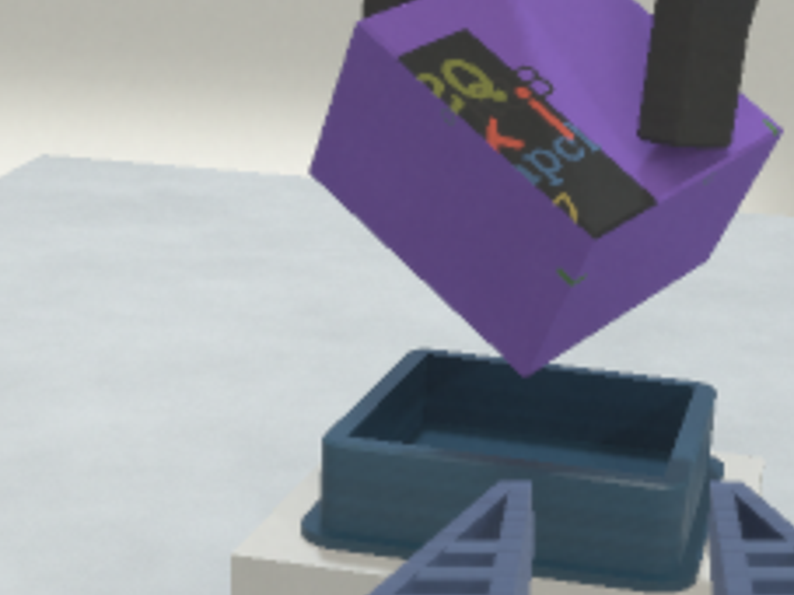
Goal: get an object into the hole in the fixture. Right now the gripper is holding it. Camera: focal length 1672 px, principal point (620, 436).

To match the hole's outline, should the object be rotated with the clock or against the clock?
against
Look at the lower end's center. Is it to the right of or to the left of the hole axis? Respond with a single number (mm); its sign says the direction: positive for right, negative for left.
-4
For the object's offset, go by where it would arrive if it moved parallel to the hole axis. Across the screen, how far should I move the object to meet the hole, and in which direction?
4 mm to the right
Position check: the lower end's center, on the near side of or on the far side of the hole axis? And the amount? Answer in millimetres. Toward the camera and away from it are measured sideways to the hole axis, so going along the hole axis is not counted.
Near side, 9 mm
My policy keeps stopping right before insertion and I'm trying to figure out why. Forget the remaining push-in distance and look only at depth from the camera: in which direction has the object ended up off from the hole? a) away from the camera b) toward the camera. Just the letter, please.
b
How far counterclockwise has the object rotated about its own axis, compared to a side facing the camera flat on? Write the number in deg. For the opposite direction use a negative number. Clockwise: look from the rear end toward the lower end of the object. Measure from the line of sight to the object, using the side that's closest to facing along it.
-26
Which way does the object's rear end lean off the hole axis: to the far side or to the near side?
Near side
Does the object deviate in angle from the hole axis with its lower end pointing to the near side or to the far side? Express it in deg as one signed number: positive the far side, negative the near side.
31
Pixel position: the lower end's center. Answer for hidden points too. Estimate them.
(514, 221)
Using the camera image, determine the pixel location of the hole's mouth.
(534, 409)
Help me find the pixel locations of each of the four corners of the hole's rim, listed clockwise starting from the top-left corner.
(426, 353), (695, 386), (663, 477), (346, 436)
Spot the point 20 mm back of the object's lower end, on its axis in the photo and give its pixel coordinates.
(578, 81)
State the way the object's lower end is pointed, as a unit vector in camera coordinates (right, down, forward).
[-0.36, 0.60, 0.71]
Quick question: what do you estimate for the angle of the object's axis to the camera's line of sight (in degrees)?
49 deg
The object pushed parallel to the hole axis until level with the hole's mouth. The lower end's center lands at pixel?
(500, 433)
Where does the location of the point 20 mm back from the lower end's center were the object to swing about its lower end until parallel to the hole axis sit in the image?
(527, 32)
